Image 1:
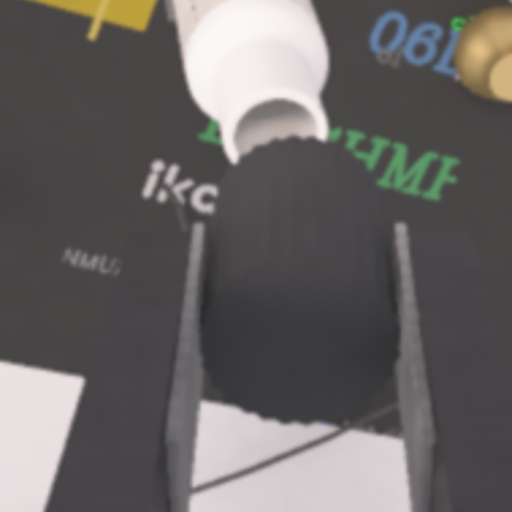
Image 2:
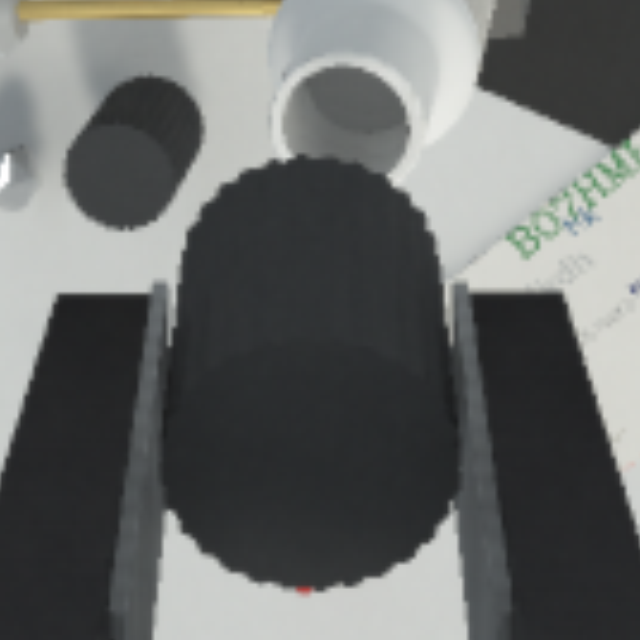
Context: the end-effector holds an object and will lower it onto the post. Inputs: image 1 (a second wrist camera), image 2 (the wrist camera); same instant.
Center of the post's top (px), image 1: (276, 135)
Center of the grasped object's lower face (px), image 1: (299, 212)
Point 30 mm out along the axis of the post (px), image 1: (310, 266)
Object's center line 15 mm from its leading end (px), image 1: (299, 279)
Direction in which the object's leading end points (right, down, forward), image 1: [-0.01, -0.41, 0.91]
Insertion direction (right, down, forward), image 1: [-0.16, -0.49, 0.86]
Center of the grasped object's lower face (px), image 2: (310, 271)
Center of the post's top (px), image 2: (345, 127)
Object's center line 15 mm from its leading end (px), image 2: (310, 371)
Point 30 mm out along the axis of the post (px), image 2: (293, 261)
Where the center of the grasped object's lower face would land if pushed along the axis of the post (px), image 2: (349, 164)
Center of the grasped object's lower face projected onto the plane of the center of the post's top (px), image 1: (272, 113)
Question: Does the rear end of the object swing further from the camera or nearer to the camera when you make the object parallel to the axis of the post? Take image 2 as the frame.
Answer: Nearer
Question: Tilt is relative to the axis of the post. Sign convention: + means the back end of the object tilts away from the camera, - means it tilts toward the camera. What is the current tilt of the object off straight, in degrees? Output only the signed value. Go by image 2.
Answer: +2.2
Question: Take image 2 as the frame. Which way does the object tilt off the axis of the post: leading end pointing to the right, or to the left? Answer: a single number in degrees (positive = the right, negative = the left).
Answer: -10.2
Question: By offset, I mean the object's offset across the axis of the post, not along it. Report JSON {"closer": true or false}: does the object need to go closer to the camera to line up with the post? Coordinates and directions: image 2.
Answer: {"closer": true}
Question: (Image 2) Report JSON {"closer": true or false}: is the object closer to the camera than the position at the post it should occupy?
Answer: {"closer": false}
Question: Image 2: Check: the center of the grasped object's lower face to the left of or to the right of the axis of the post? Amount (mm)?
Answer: 2 mm right
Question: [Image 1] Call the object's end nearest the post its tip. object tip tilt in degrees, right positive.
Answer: 7.6
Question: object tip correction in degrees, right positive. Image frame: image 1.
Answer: -7.6
